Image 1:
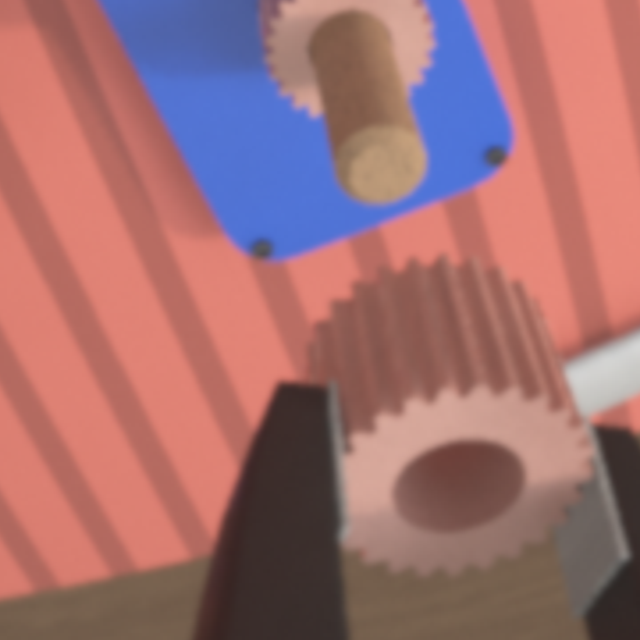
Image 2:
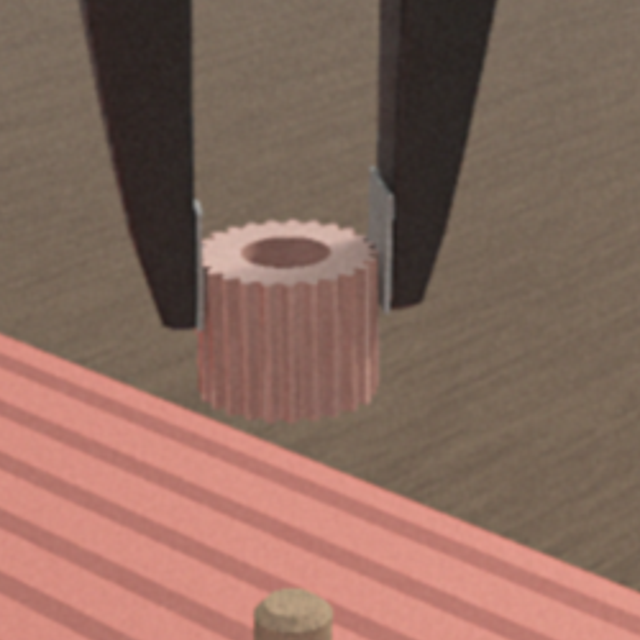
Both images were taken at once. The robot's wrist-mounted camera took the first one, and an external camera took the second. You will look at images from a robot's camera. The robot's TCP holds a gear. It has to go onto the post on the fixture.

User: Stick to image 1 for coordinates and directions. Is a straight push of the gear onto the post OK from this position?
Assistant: Yes. It's lined up and straight, so slide it straight on.
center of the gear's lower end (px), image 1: (426, 352)
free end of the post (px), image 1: (382, 173)
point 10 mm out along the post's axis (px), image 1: (392, 212)
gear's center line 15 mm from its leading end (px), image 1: (447, 437)
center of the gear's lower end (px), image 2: (288, 385)
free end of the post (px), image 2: (292, 602)
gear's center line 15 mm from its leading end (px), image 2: (286, 298)
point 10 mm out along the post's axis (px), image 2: (291, 550)
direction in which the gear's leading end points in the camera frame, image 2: [0.01, 0.89, 0.46]
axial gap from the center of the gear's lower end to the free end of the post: 40.1 mm
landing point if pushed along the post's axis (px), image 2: (292, 602)
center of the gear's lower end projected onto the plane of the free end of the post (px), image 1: (382, 173)
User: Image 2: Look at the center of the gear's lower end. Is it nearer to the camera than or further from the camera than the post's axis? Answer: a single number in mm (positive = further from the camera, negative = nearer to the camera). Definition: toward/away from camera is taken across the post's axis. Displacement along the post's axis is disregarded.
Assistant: 0.0
